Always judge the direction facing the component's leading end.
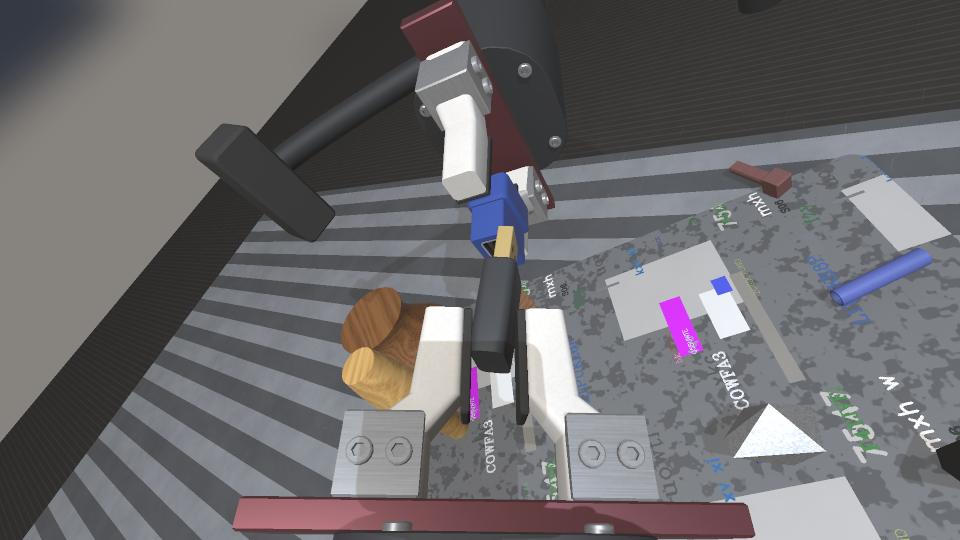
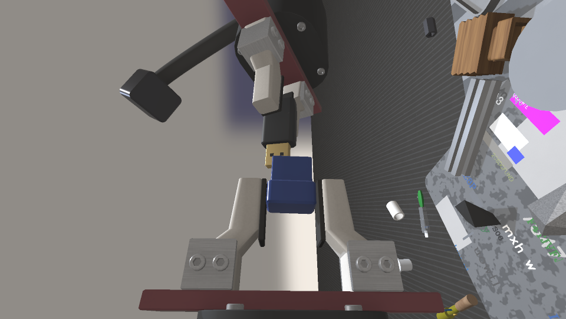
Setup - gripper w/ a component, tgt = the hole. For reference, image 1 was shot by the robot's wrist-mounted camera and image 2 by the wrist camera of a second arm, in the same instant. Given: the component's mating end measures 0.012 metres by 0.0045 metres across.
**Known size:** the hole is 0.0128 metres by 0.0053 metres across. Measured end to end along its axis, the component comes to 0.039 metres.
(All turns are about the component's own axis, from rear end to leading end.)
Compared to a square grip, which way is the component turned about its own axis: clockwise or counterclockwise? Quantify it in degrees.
Clockwise, 11°
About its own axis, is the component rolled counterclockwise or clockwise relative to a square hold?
Clockwise
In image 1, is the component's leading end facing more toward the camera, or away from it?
Away
